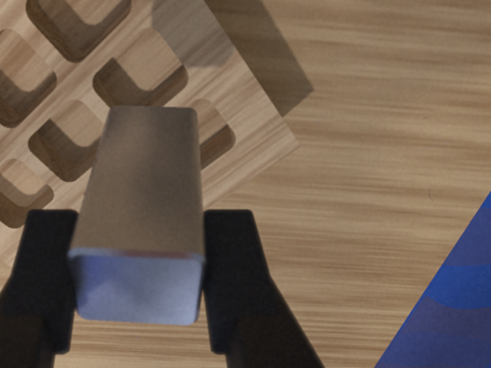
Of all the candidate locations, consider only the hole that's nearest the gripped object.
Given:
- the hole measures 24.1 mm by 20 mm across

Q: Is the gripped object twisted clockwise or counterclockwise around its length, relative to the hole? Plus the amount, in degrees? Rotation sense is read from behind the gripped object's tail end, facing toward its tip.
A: Clockwise, 41°
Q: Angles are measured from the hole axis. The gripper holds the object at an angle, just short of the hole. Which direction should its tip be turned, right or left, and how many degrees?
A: Left, 4 degrees
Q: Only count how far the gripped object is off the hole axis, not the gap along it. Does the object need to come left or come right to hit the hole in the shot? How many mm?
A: Left, 2.7 mm
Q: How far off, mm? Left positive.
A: -2.7 mm
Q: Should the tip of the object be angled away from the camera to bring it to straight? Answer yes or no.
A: yes
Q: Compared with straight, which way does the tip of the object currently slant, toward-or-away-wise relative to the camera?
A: Toward the camera
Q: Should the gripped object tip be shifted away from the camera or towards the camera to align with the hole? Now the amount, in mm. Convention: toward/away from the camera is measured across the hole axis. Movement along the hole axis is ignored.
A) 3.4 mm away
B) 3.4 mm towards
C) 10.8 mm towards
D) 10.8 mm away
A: B
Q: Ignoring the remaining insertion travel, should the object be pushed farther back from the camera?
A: No.
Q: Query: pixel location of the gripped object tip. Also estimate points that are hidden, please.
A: (152, 138)
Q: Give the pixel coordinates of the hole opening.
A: (140, 81)
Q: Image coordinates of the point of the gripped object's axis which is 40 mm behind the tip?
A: (140, 252)
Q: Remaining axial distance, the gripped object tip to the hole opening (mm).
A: 33.1 mm
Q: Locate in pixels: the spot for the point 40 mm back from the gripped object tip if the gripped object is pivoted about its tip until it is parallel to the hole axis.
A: (157, 237)
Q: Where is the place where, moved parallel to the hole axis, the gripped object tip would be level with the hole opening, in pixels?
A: (149, 93)
